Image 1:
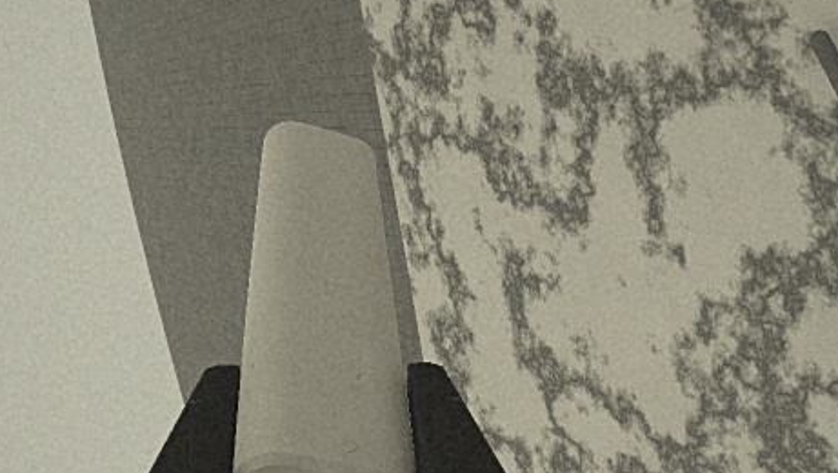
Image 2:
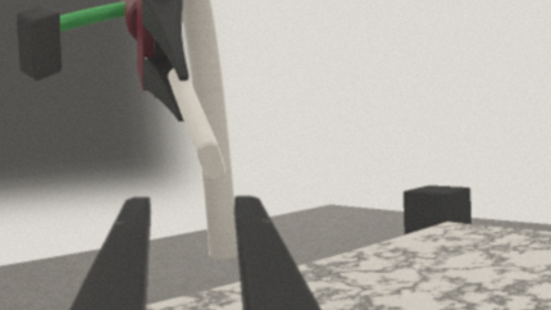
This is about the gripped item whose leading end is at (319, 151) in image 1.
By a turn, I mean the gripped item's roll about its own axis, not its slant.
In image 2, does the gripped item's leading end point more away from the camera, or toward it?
Toward
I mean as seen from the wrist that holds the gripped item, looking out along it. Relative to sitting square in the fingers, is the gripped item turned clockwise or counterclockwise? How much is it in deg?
Clockwise, 18°
